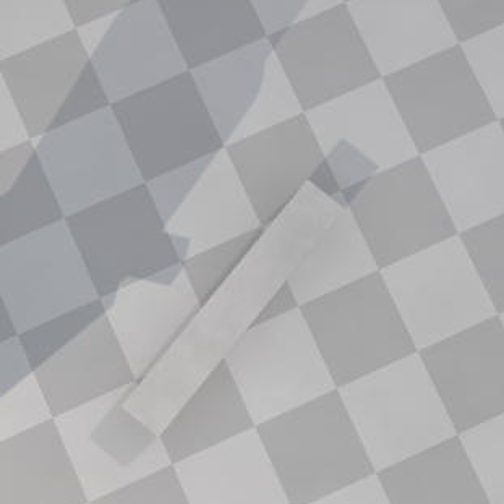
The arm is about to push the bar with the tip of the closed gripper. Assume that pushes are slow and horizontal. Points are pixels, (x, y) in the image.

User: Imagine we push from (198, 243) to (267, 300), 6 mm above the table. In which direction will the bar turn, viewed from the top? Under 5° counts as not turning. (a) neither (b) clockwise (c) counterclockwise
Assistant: b
